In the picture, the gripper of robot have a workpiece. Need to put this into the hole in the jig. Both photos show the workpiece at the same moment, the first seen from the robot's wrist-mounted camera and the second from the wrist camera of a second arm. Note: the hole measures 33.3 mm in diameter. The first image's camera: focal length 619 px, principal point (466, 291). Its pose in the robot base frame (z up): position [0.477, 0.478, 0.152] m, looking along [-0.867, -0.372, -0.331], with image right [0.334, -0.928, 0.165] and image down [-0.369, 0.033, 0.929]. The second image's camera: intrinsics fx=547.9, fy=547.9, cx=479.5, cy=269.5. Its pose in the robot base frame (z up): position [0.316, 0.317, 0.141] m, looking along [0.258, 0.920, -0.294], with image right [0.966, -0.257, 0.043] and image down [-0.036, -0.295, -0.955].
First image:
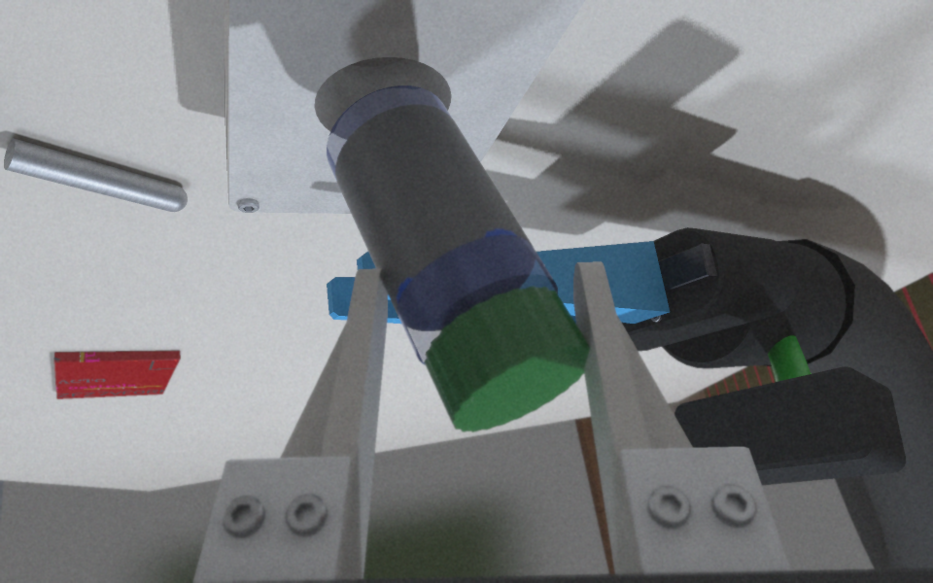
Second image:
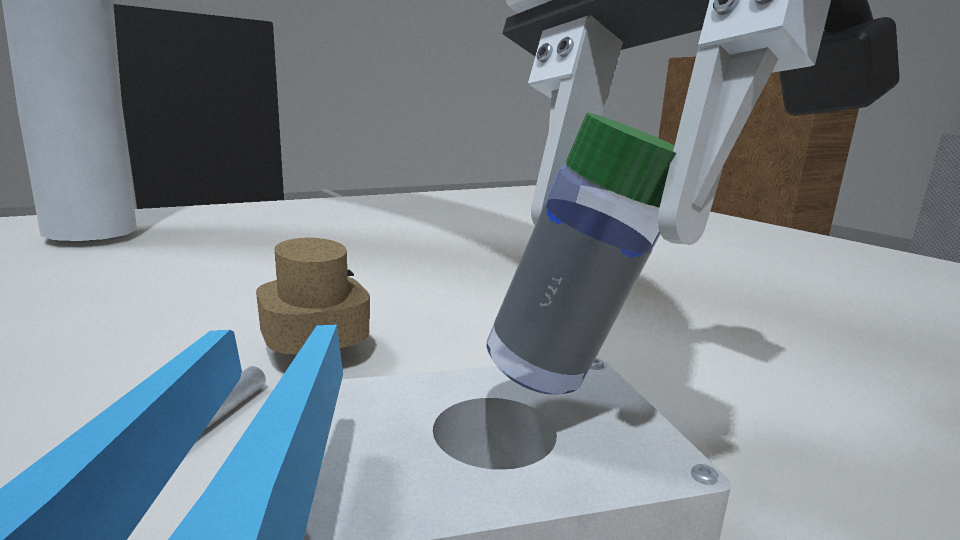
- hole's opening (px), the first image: (384, 105)
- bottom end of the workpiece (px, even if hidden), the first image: (386, 134)
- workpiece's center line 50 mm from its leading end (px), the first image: (484, 316)
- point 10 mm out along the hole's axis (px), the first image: (389, 139)
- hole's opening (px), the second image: (494, 429)
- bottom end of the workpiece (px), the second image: (531, 365)
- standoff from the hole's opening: 16.3 mm
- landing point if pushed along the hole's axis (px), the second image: (527, 417)
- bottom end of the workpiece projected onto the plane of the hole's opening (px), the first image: (377, 73)
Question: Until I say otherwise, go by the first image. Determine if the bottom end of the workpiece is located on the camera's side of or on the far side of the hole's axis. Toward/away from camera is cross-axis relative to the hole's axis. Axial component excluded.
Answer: camera's side
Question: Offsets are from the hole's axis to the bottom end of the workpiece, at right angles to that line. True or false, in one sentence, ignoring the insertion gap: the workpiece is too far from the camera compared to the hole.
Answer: False, it is not too far from the camera.
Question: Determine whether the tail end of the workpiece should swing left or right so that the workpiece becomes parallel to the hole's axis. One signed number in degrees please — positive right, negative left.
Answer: -15
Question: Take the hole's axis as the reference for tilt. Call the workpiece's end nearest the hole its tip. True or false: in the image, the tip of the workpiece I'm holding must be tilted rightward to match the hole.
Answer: True
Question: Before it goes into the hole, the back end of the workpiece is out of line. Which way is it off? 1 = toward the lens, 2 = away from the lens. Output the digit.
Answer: 1
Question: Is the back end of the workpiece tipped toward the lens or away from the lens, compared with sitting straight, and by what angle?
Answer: Toward the lens, 11°
